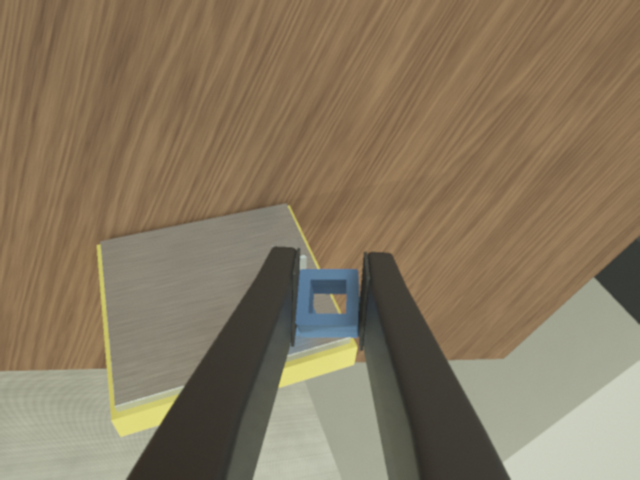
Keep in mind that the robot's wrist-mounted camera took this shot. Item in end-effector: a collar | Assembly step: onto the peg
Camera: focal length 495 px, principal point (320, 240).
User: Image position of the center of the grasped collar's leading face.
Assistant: (330, 310)
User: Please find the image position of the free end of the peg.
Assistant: (289, 249)
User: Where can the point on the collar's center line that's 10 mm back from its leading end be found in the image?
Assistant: (327, 296)
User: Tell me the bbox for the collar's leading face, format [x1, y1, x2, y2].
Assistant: [300, 284, 359, 338]
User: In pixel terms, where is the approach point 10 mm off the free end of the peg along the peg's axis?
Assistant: (289, 228)
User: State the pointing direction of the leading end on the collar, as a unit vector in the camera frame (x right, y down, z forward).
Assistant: [0.09, 0.51, 0.86]
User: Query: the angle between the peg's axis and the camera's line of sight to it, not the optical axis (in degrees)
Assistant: 43.2°
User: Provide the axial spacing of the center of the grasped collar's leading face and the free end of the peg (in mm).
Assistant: 3.2 mm
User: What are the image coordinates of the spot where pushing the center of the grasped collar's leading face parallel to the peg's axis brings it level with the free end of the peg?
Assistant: (329, 316)
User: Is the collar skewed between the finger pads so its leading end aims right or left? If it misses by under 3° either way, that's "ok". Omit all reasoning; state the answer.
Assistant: Right
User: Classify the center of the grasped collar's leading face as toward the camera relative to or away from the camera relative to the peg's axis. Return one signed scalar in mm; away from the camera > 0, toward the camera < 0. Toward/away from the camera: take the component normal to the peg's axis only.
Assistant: -27.2
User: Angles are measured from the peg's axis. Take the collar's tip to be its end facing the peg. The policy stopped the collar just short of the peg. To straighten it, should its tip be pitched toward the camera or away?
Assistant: Its tip should be pitched toward the camera.
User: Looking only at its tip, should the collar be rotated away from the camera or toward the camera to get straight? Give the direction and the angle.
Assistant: Toward the camera, 13.9°
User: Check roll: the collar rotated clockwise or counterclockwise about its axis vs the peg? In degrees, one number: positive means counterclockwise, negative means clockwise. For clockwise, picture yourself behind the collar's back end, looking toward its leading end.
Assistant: -23.2
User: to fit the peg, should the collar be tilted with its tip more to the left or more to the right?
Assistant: left
